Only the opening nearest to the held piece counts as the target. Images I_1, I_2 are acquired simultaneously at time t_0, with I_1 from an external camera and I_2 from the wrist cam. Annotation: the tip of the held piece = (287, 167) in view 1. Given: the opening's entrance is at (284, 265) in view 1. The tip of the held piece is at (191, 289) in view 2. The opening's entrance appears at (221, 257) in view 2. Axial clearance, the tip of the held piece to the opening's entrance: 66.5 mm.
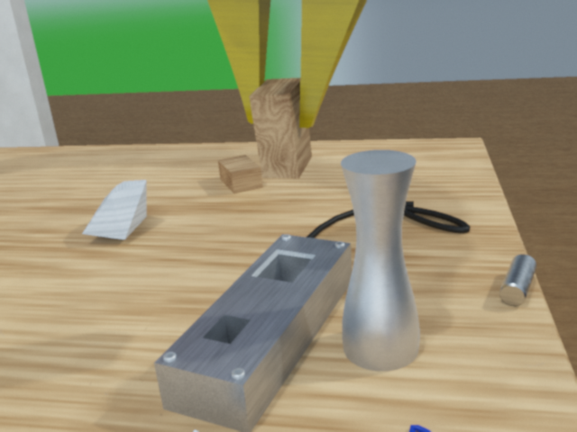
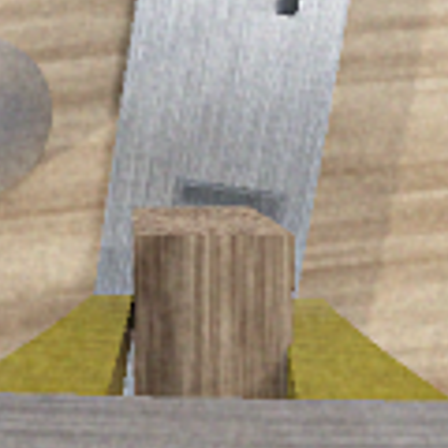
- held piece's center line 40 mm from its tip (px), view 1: (278, 95)
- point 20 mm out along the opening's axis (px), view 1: (281, 235)
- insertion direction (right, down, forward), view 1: [0.07, 0.91, 0.41]
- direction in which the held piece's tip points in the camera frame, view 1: [0.12, 0.88, 0.47]
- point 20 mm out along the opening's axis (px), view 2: (227, 277)
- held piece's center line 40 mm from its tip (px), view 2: (211, 337)
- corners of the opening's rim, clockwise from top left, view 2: (183, 186), (280, 200), (258, 327), (163, 314)
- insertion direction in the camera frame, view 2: [-0.09, -0.25, 0.96]
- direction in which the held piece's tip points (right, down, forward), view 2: [-0.11, -0.17, 0.98]
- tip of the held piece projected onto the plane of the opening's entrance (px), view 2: (180, 221)
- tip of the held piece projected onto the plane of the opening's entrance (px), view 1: (296, 273)

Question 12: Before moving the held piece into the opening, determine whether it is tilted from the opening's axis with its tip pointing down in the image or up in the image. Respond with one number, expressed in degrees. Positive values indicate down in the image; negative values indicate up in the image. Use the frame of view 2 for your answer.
5

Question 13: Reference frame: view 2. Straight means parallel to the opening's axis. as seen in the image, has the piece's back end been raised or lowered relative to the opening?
it's been raised.

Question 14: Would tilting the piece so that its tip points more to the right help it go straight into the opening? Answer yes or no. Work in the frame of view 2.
yes

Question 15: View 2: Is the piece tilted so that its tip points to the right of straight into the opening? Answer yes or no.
no

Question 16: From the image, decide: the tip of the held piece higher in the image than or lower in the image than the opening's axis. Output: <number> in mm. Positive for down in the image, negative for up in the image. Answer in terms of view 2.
-8.9

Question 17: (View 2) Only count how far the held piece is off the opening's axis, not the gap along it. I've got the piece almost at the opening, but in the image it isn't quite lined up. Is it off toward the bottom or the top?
top

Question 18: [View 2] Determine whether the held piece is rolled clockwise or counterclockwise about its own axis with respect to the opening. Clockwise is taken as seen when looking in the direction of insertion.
counterclockwise

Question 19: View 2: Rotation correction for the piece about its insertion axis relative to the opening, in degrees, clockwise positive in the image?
+8

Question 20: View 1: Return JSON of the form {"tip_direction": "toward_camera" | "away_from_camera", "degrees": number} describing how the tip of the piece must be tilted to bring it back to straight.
{"tip_direction": "toward_camera", "degrees": 4}

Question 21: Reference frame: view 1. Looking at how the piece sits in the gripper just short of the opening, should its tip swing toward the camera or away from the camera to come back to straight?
Its tip should swing 4° toward the camera.
